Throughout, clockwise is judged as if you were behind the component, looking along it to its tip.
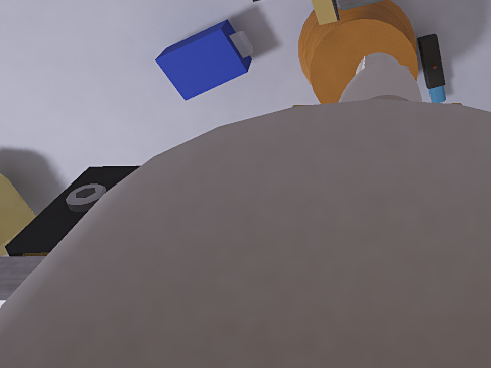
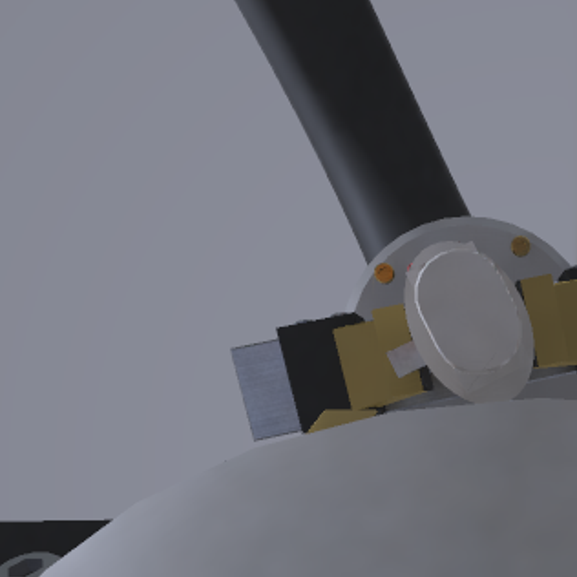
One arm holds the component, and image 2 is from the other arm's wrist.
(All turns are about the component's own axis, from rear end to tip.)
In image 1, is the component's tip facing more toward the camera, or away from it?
away

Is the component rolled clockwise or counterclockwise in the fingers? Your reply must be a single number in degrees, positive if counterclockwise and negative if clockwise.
-14
